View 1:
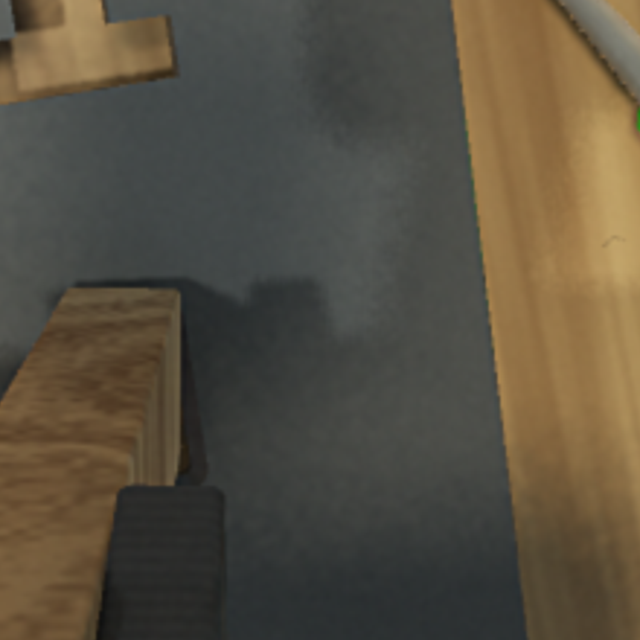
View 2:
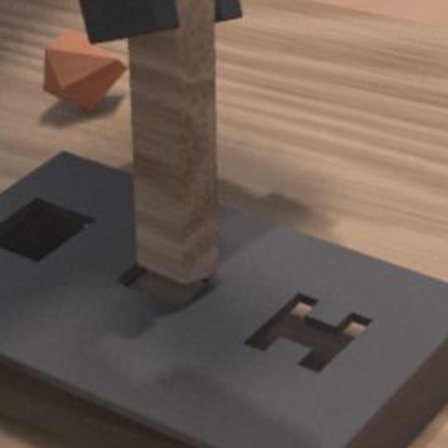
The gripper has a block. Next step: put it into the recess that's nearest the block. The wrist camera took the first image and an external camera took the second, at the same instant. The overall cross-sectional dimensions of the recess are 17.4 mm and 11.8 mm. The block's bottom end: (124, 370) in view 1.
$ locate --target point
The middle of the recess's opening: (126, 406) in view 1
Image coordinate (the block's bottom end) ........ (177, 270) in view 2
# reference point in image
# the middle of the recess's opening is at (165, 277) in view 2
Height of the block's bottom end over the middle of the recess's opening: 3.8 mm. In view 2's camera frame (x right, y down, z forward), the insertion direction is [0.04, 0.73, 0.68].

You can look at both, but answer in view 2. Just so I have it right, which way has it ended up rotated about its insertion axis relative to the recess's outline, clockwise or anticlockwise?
Clockwise
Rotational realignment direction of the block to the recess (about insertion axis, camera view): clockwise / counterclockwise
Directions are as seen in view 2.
counterclockwise
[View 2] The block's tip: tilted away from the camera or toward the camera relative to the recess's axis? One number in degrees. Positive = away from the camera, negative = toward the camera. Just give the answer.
-13
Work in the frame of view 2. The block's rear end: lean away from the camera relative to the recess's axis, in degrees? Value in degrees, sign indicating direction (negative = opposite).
13
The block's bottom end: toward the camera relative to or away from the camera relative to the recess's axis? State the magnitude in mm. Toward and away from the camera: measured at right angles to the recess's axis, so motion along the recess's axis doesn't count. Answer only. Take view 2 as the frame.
Toward, 3.4 mm
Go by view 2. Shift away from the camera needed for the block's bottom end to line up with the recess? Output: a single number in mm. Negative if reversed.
3.4
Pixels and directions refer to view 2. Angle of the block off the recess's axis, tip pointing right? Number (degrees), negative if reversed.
-10
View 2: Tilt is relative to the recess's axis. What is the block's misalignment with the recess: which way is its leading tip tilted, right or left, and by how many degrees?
Left, 10 degrees
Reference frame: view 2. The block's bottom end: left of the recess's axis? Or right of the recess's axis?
Right
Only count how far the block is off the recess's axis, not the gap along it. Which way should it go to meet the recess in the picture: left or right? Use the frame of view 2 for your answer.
Left
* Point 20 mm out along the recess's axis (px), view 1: (164, 455)
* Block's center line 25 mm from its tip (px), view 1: (94, 455)
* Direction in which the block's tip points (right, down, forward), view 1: [0.01, -0.23, 0.97]
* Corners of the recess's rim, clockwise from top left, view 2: (121, 280), (154, 254), (209, 275), (177, 301)
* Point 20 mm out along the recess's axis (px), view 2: (149, 207)
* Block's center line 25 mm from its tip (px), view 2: (175, 167)
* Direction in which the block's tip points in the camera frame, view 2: [-0.07, 0.88, 0.47]
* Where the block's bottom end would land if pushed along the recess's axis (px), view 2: (180, 283)
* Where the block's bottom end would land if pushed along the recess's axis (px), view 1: (118, 362)
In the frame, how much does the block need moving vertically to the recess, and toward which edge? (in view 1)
4.6 mm, toward the bottom edge
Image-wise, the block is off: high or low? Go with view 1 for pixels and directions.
High
